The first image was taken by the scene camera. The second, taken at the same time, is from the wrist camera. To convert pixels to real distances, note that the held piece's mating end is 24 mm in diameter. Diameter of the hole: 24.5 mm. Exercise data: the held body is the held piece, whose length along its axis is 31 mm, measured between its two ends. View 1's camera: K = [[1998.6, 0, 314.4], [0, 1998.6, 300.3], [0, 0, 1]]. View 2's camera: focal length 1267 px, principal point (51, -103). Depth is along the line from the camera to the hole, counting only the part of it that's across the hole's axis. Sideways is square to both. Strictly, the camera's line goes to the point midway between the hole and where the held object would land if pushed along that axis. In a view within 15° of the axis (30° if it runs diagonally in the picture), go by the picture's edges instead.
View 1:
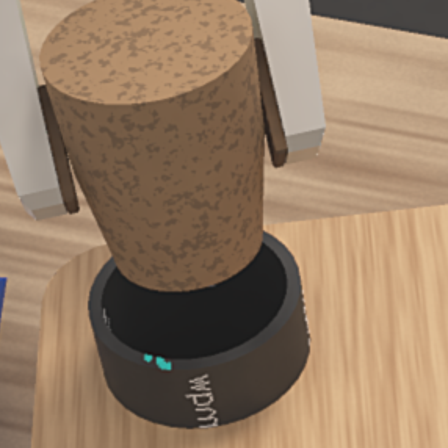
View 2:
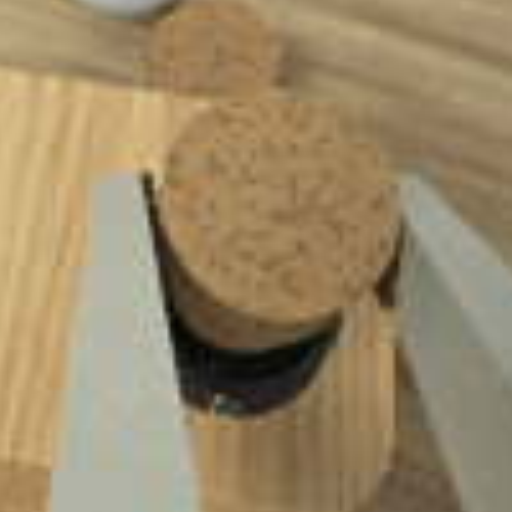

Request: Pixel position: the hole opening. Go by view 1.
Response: (194, 291)
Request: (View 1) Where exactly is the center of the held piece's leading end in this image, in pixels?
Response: (188, 242)
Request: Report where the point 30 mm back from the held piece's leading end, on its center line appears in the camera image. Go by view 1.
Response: (146, 45)
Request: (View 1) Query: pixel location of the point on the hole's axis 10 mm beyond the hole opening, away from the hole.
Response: (182, 235)
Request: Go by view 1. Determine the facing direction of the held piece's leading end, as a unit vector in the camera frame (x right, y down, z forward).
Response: [0.12, 0.76, 0.64]
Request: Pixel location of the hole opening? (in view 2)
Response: (238, 286)
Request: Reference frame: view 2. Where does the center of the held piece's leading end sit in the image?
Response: (241, 273)
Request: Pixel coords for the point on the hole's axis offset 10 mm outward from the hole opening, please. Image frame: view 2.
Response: (247, 260)
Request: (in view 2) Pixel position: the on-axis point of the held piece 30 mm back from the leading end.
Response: (278, 200)
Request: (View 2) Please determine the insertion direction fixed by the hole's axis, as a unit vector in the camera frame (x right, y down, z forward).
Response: [0.00, 0.58, 0.82]
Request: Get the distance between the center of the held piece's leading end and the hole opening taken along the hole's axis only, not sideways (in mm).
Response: 7.8 mm
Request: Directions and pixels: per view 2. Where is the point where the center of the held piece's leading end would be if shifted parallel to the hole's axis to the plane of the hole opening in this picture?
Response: (234, 293)
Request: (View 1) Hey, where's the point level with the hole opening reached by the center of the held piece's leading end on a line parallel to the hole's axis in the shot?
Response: (197, 285)
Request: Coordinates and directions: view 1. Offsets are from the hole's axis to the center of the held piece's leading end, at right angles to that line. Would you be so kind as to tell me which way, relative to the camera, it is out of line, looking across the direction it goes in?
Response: Away from the camera
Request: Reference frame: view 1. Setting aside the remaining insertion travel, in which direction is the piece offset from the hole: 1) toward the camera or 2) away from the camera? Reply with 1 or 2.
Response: 2
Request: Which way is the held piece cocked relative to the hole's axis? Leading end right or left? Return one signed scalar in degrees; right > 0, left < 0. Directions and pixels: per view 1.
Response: 0
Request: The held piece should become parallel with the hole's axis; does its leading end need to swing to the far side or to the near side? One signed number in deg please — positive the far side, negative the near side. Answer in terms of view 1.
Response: 4
